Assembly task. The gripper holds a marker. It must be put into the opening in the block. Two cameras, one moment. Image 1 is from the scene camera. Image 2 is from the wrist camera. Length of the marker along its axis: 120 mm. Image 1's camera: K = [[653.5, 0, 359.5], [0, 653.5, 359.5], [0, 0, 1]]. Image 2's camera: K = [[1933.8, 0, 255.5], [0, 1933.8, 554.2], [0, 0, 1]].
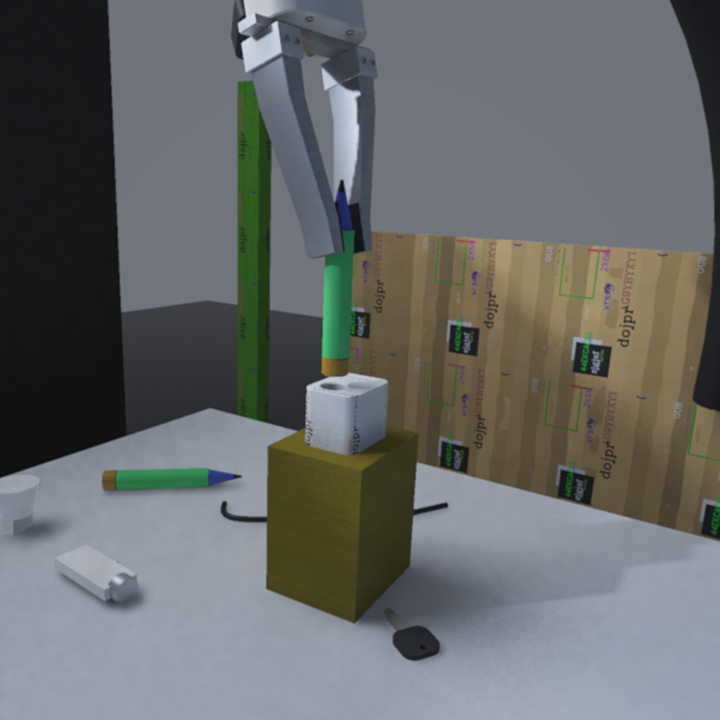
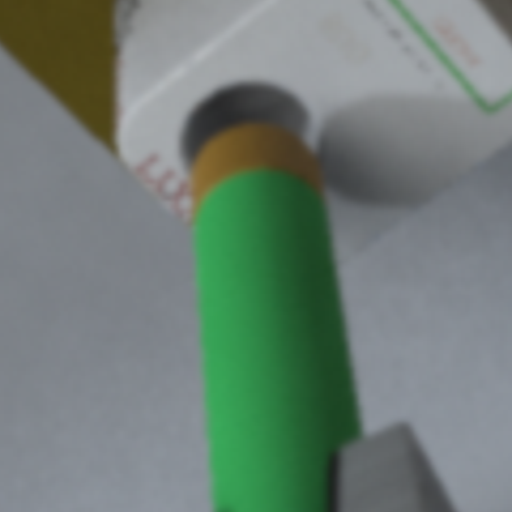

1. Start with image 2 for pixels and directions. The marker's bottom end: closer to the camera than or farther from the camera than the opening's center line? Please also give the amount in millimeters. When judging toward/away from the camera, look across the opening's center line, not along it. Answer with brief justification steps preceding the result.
Image 2: leading end at [255, 177], opening at [251, 145]
Image 1: leading end at [335, 374], opening at [334, 386]
Let g be the gap along the axis, d the offset away from image 2's camera, and s the offset to the right in image 2
s ≈ 0.0 mm
In image 2 it looks 4.2 mm out along the axis: 0.52 g + 0.86 d = 4.2
In image 1 it looks 7.8 mm out along the axis: 0.96 g - 0.25 d + 0.11 s = 7.8
Solving: g = 8.1 mm, d = 0.0 mm
So: 0.0 mm
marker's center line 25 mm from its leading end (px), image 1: [336, 335]
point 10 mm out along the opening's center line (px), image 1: [335, 371]
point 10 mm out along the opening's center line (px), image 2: [256, 185]
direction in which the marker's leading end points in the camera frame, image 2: [-0.06, -0.68, 0.73]
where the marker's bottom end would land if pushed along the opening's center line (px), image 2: [251, 145]
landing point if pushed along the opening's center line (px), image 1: [334, 386]
